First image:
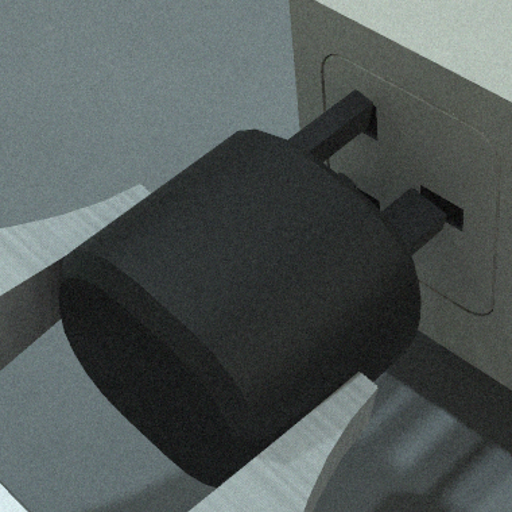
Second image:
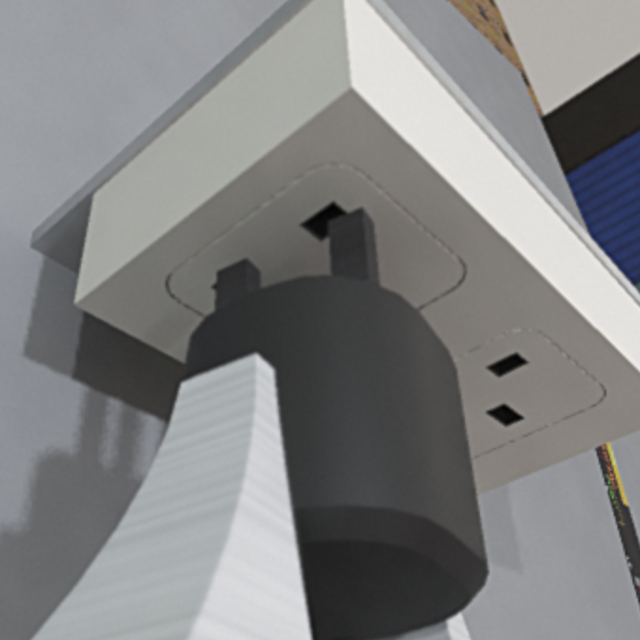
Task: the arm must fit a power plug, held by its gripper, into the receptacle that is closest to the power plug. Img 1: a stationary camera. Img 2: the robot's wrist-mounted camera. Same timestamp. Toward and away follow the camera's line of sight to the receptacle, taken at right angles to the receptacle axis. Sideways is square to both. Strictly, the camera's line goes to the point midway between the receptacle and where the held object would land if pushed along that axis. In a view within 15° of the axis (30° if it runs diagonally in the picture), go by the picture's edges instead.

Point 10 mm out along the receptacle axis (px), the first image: (370, 220)

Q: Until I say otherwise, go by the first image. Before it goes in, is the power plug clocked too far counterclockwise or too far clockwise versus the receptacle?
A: clockwise

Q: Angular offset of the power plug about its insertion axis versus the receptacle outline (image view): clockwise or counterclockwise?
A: clockwise
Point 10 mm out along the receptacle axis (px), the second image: (319, 324)
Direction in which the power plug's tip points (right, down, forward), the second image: [-0.07, -0.83, 0.56]
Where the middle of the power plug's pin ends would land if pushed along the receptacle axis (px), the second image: (321, 271)
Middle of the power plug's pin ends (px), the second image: (321, 278)
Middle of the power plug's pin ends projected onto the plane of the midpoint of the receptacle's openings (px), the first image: (402, 175)

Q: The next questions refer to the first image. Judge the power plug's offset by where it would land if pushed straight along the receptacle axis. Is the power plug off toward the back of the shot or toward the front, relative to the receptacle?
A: Toward the front

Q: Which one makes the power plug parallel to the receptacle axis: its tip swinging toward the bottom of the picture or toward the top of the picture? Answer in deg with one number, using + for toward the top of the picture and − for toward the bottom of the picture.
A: 0

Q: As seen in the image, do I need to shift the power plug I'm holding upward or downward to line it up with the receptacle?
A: downward

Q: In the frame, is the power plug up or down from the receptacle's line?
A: It's up from the line in the frame.
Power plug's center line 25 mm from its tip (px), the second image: (327, 395)
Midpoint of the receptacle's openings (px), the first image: (408, 188)
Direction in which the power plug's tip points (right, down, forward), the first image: [0.67, -0.55, 0.50]
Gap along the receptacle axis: 0.0016 m
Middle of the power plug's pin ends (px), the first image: (396, 180)
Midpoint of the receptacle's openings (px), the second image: (317, 281)
